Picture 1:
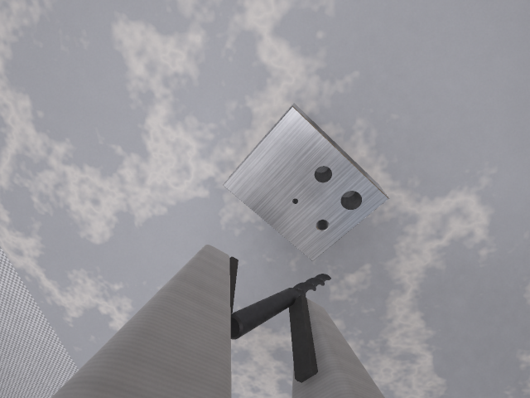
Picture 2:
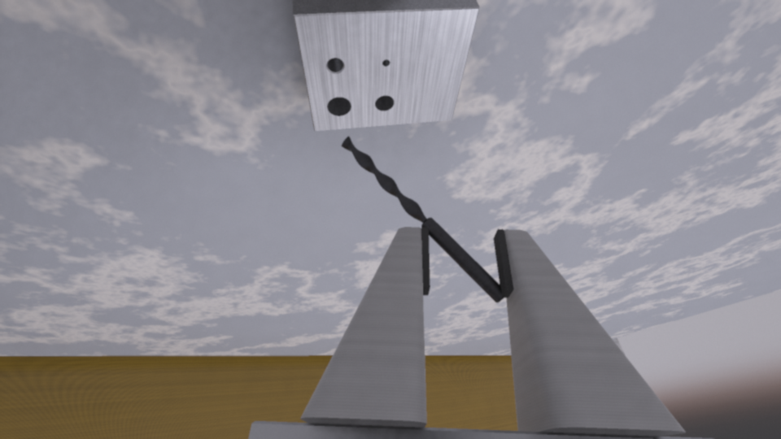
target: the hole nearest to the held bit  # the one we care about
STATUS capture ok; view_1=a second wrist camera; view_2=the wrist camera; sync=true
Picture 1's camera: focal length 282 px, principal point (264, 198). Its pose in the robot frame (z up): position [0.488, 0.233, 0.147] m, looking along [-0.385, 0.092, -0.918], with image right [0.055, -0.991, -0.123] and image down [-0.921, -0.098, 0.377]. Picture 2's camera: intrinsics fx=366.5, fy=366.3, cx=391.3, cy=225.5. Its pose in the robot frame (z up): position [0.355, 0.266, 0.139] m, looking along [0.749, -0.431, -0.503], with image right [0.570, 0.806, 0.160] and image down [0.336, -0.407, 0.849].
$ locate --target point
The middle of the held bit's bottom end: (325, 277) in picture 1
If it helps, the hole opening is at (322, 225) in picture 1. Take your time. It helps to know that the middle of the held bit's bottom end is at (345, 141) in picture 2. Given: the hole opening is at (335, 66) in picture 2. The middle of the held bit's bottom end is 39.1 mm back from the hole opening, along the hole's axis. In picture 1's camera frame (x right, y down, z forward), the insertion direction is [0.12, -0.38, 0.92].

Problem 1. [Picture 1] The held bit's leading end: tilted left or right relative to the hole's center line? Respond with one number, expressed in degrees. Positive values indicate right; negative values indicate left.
14.7
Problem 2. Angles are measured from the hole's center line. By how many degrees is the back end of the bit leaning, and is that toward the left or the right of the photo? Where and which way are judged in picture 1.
14.7°, toward the left.
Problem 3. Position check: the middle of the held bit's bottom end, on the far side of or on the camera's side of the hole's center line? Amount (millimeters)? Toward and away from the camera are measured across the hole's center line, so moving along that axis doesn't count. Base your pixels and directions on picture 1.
far side, 1.2 mm
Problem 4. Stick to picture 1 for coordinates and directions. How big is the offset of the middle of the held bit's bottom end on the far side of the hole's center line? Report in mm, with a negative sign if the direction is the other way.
1.2
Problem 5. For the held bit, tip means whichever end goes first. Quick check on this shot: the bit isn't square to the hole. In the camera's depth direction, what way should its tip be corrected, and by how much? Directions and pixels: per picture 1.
Toward the camera, 31.2°
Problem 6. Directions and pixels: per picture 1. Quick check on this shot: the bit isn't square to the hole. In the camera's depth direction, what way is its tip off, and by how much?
Away from the camera, 31.2°
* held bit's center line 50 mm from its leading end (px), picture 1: (267, 308)
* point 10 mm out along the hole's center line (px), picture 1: (324, 235)
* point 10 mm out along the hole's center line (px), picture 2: (337, 84)
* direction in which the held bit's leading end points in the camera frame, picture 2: [-0.67, -0.70, 0.25]
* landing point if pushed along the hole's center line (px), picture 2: (334, 61)
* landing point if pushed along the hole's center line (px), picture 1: (319, 227)
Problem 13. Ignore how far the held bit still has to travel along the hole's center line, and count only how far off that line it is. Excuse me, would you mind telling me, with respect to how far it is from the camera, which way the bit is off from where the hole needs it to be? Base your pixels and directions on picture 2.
Too near the camera
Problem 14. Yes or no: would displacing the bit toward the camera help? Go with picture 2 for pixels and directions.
No
